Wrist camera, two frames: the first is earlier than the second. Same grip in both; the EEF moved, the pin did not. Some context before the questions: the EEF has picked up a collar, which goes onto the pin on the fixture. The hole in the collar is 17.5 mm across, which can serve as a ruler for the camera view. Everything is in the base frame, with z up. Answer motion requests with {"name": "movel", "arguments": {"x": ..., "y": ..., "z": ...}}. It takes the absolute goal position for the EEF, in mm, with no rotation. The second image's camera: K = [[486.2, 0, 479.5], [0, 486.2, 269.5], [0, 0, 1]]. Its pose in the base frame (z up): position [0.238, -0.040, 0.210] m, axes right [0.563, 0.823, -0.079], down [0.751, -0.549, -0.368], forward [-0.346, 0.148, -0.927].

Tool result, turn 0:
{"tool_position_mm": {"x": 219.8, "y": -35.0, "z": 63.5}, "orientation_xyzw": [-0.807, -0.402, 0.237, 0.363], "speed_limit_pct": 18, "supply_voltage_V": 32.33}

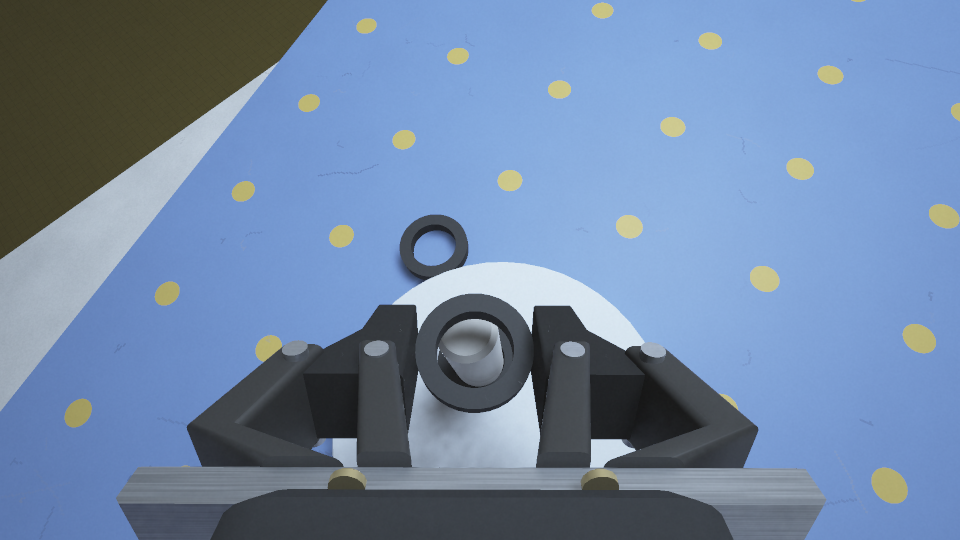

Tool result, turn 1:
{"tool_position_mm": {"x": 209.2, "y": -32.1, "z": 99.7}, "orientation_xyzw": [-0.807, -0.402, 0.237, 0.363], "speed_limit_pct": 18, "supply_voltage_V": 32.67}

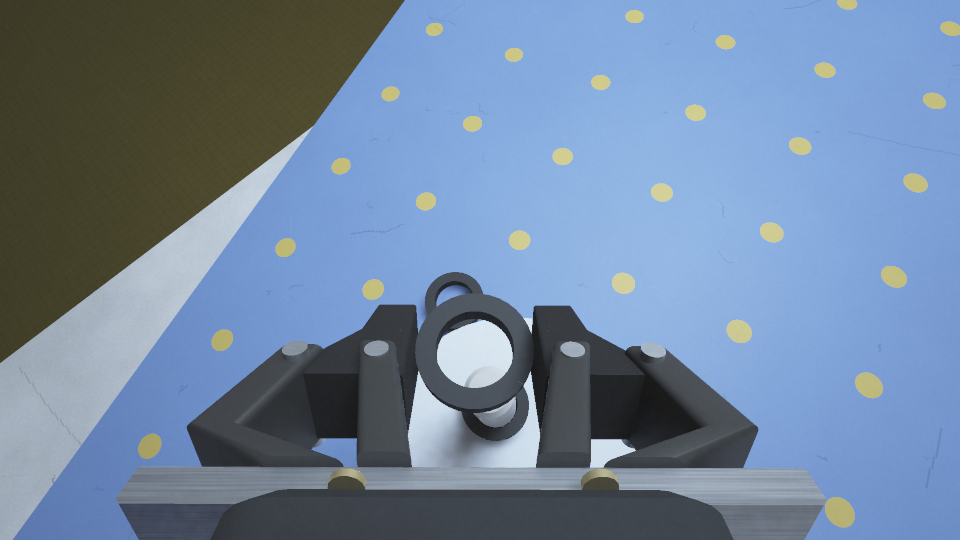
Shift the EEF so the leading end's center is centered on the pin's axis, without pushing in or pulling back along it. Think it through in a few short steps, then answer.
Now at {"x": 209.2, "y": -32.1, "z": 99.7}
Move by {"x": 2.2, "y": -0.9, "z": 0.0}
x: 209.2 + 2.2 = 211.4
y: -32.1 - 0.9 = -33.0
z: 99.7 + 0.0 = 99.7
Answer: {"name": "movel", "arguments": {"x": 211.4, "y": -33.0, "z": 99.7}}
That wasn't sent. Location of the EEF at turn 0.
{"x": 219.8, "y": -35.0, "z": 63.5}
